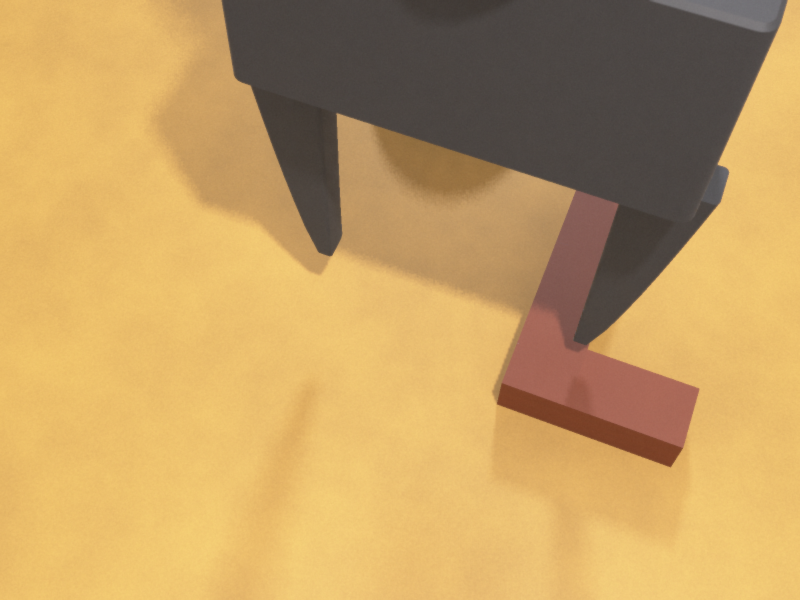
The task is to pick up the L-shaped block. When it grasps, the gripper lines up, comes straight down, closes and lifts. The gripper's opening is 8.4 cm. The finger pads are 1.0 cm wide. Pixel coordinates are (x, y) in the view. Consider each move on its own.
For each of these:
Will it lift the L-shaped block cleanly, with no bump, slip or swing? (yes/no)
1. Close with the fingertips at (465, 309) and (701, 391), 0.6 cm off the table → yes
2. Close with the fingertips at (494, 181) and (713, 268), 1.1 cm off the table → yes
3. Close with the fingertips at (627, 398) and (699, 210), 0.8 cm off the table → no
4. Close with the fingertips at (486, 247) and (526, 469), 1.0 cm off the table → no
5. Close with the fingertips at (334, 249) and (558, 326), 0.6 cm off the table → no
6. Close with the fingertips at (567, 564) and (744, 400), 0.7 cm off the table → no
